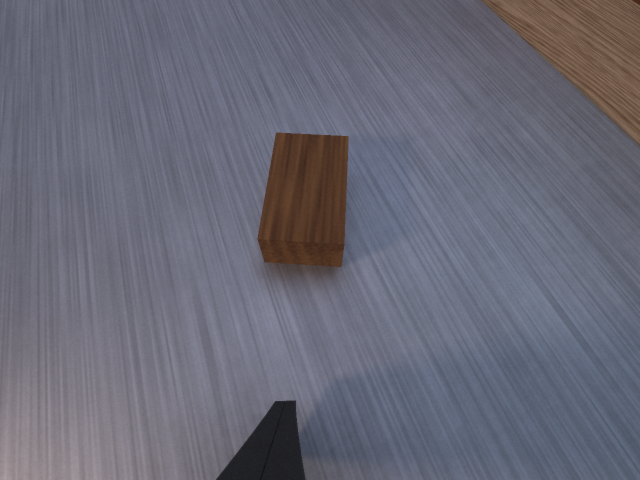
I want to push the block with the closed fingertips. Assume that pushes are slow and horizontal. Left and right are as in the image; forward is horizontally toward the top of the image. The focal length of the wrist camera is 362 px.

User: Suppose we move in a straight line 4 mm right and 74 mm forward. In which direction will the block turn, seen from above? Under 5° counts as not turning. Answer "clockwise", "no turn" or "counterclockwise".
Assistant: no turn

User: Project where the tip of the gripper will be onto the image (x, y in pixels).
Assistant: (305, 219)

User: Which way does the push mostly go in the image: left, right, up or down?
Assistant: up

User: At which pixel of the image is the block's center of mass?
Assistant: (307, 197)

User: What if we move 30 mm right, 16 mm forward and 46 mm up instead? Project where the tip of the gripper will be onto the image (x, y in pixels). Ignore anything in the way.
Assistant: (416, 334)
